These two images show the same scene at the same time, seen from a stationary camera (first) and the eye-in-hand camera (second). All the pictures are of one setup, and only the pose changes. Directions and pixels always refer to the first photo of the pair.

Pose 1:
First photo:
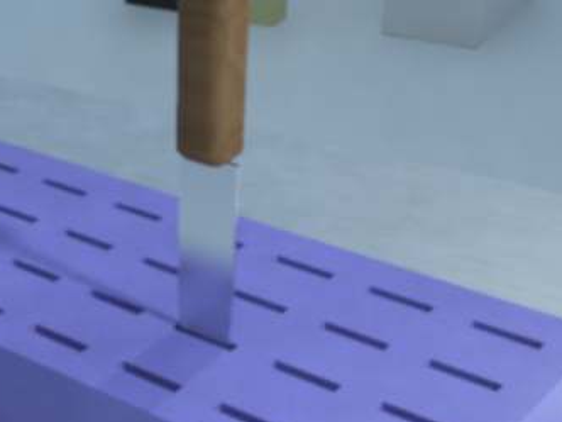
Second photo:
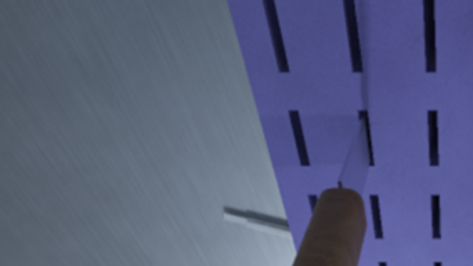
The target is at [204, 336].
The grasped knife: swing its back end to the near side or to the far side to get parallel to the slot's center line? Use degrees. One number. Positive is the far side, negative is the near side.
0
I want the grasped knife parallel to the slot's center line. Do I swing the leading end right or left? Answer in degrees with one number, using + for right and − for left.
0
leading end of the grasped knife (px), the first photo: [204, 335]
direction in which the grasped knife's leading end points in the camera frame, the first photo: [0.04, 0.82, 0.57]
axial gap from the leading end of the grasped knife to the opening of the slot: 0 mm

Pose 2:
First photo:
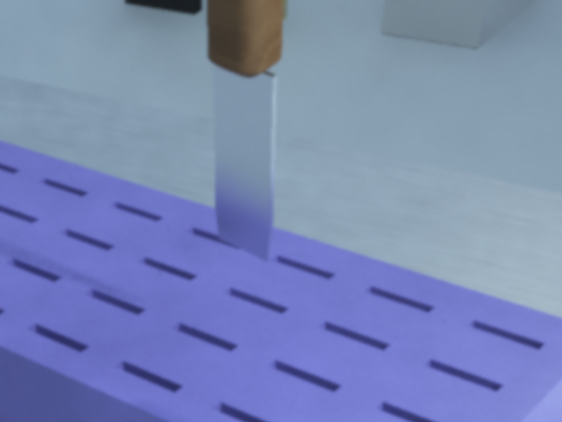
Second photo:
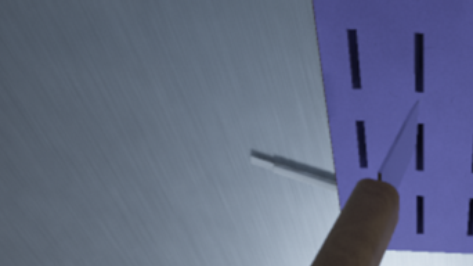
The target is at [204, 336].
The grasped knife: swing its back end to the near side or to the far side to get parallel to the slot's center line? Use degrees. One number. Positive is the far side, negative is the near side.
10
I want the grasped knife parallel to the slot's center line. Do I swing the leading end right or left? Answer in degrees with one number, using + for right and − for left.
-2
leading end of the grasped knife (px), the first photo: [243, 249]
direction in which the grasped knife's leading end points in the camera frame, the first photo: [0.10, 0.71, 0.69]
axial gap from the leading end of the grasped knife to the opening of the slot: 28 mm

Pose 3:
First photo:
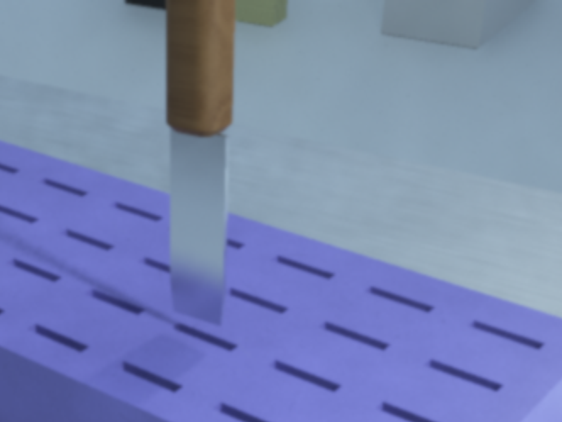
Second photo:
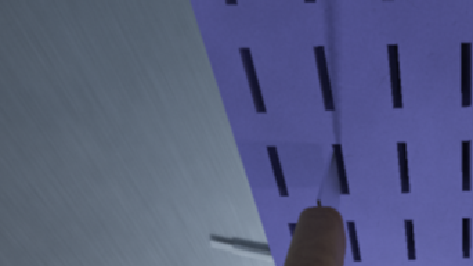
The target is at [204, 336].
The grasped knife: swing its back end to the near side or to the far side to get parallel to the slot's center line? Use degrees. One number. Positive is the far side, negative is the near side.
-6
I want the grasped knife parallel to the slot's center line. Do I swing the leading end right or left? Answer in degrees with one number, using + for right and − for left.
-1
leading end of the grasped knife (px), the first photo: [197, 318]
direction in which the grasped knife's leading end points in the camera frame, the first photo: [0.05, 0.87, 0.48]
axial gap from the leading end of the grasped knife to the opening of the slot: 5 mm

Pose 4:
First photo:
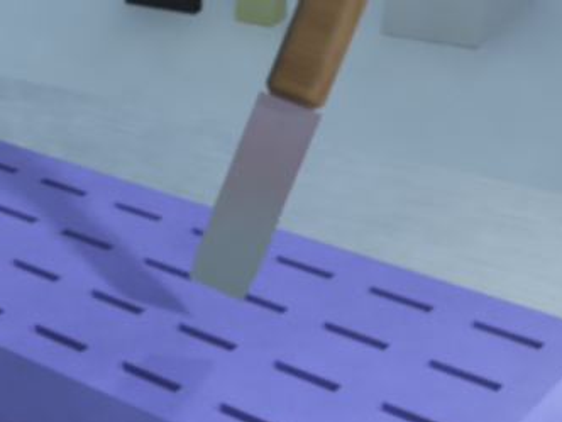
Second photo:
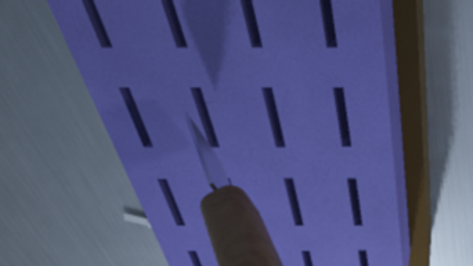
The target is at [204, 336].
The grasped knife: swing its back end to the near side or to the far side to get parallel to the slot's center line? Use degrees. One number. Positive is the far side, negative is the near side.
-19
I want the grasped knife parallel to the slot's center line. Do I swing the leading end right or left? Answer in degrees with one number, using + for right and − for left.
20
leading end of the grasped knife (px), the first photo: [215, 289]
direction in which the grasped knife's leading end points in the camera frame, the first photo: [-0.34, 0.89, 0.30]
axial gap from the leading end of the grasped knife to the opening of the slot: 13 mm

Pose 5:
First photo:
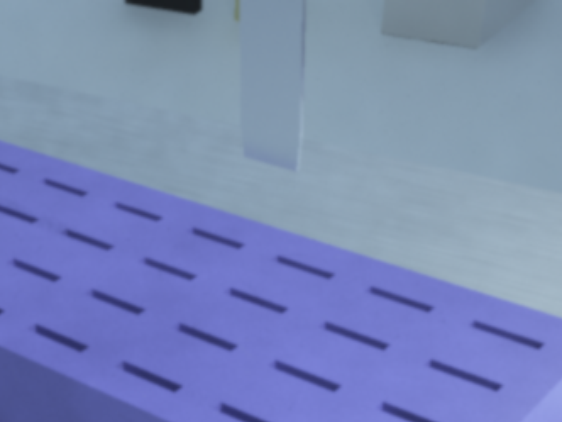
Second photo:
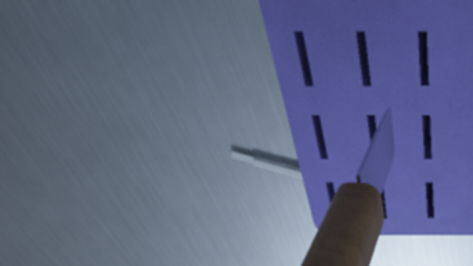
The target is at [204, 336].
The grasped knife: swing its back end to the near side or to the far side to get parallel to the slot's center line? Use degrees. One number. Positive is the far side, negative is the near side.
4
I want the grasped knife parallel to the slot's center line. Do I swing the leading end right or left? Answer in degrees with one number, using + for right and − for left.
-3
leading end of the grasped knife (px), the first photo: [270, 163]
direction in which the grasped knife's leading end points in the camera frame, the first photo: [0.10, 0.78, 0.62]
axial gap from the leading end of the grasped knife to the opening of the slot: 45 mm

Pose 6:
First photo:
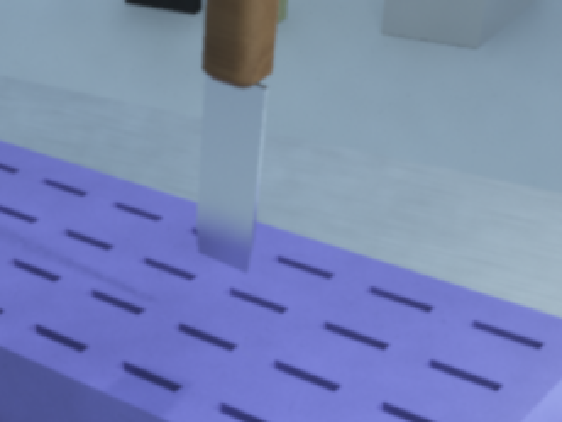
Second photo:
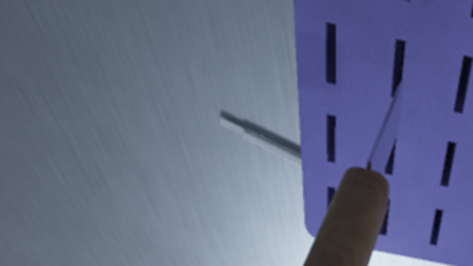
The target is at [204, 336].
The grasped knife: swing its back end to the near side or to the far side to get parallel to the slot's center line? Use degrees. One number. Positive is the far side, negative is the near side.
5
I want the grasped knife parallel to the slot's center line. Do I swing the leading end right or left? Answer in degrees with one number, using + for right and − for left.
2
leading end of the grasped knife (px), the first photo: [222, 262]
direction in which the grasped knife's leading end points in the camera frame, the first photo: [0.02, 0.77, 0.64]
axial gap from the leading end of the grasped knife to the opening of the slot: 21 mm
